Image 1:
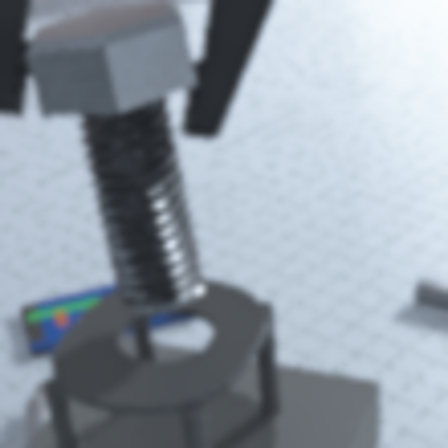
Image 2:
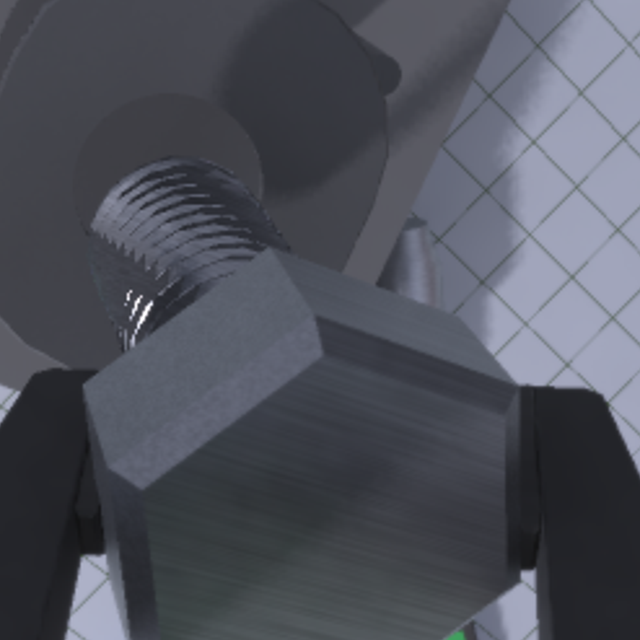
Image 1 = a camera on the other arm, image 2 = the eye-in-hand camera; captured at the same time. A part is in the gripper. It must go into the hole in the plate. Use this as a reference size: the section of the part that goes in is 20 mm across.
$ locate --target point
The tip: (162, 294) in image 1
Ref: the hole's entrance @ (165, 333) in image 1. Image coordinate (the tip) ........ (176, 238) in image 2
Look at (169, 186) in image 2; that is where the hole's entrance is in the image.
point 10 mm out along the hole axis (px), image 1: (160, 295)
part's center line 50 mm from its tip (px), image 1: (115, 80)
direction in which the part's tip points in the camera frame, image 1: [0.16, 0.82, 0.56]
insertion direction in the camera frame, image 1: [0.07, 0.77, 0.64]
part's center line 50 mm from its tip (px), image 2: (291, 458)
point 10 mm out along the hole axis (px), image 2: (178, 208)
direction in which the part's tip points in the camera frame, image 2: [-0.32, -0.37, 0.87]
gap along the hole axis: 8 mm
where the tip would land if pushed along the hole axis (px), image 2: (168, 220)
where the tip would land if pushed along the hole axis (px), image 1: (166, 323)

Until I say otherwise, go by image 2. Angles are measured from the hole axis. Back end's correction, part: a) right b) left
b

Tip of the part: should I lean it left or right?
Right.

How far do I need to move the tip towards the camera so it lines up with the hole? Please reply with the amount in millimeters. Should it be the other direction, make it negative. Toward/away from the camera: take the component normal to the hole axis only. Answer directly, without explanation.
4

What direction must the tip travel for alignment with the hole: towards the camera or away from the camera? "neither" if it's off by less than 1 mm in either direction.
towards

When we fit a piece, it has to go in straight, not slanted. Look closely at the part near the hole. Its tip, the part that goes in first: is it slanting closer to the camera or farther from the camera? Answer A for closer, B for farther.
A

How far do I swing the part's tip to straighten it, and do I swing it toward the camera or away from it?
7°, away from the camera

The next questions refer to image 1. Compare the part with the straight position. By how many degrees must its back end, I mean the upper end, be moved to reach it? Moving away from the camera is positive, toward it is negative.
-6°

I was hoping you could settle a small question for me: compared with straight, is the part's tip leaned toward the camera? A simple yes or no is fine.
Yes

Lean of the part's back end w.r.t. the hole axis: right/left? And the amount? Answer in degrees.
left, 4 degrees
